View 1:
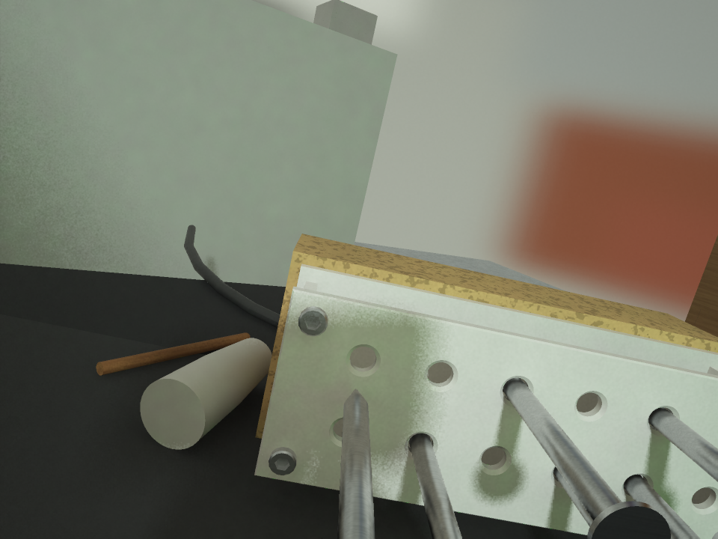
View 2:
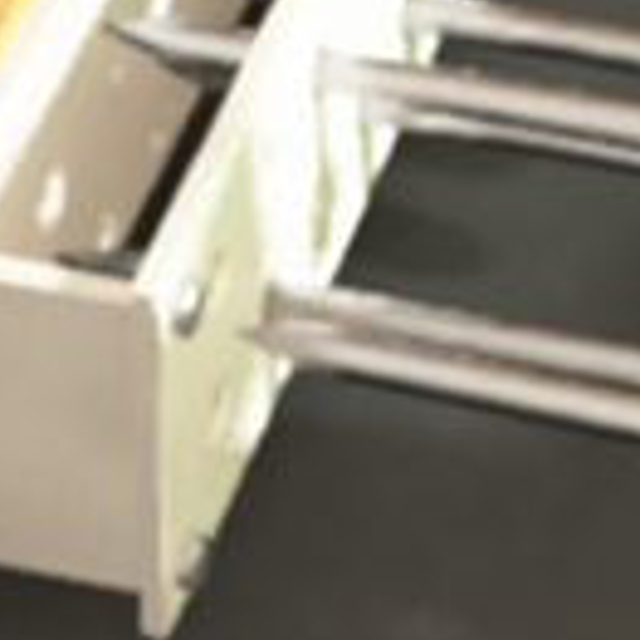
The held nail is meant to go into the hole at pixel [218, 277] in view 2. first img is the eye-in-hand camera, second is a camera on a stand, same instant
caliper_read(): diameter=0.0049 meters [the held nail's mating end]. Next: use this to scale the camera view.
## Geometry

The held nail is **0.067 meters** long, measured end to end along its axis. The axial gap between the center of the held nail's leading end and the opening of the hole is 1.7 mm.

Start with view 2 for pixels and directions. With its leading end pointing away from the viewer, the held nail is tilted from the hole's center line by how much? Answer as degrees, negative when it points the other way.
+1

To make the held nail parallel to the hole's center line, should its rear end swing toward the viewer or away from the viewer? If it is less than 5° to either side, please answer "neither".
neither

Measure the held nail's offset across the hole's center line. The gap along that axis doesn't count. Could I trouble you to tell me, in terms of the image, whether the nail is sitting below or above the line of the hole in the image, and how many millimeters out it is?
Below, 4.8 mm

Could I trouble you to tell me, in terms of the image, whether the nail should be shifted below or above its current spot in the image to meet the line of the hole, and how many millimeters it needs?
Above, 4.8 mm

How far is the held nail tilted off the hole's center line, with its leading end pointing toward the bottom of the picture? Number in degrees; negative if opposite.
-1

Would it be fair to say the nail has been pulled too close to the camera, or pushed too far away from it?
pushed
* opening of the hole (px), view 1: (363, 360)
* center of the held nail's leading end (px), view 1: (355, 390)
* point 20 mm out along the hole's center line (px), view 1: (368, 406)
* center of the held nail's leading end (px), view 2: (235, 330)
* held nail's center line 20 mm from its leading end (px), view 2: (433, 374)
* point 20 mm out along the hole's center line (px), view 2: (419, 316)
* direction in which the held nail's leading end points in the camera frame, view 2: [-0.97, -0.20, 0.13]
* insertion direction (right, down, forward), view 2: [-0.98, -0.19, 0.11]
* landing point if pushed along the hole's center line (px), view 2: (218, 327)
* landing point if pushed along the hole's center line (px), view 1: (355, 387)

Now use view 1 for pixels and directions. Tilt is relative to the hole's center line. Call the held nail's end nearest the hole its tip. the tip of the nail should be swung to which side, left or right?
left

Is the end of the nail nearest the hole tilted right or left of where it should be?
right

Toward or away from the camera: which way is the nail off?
Away from the camera
